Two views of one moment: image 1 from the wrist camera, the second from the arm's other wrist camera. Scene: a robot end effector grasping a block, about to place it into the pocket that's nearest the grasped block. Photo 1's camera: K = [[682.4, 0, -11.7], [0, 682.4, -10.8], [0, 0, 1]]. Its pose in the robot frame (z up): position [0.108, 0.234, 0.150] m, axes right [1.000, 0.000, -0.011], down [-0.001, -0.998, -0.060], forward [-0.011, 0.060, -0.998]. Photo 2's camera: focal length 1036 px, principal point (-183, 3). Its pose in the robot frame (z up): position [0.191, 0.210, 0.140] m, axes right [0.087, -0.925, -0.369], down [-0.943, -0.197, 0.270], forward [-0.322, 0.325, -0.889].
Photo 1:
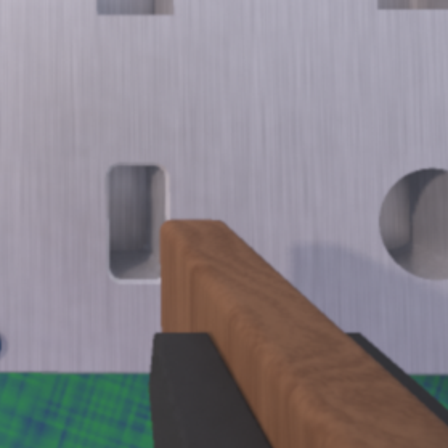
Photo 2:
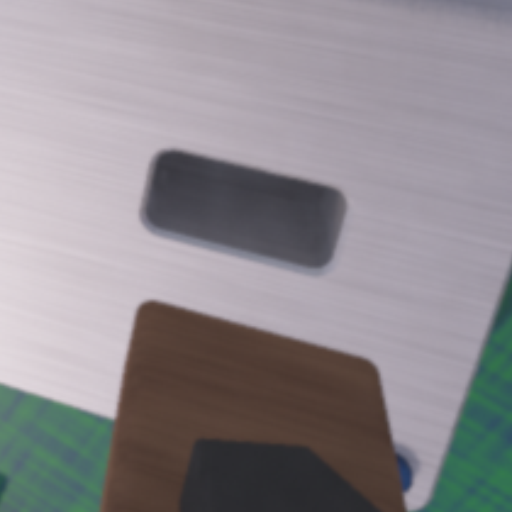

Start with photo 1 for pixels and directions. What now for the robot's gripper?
Shift the block 0.9 mm left. Then slide it straight in.
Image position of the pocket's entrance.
(138, 223)
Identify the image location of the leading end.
(194, 291)
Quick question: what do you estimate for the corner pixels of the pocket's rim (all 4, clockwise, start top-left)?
(108, 165), (165, 165), (167, 280), (110, 280)
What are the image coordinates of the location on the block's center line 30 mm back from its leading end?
(284, 419)
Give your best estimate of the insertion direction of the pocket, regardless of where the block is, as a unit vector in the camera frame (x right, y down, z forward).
[0.01, 0.06, 1.00]
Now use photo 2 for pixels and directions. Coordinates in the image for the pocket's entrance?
(242, 211)
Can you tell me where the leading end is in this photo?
(245, 370)
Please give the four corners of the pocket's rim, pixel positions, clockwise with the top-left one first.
(158, 148), (352, 194), (329, 276), (141, 227)
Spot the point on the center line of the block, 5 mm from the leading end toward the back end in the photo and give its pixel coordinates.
(245, 406)
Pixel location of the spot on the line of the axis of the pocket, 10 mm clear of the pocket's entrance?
(242, 253)
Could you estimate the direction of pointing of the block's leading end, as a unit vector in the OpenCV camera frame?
[0.36, -0.29, 0.89]
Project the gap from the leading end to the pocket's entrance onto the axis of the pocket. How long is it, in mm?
32.5 mm
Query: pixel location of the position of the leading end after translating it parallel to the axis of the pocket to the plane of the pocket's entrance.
(246, 204)
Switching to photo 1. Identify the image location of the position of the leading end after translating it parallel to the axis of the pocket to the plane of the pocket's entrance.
(143, 224)
